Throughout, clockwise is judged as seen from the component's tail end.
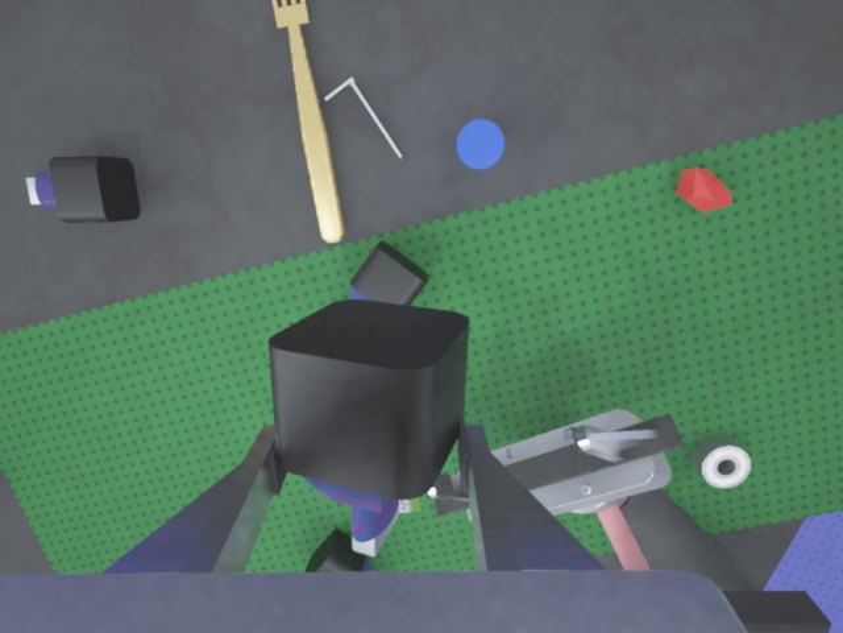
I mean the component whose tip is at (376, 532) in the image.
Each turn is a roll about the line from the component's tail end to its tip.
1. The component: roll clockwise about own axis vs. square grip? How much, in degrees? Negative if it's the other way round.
19.0
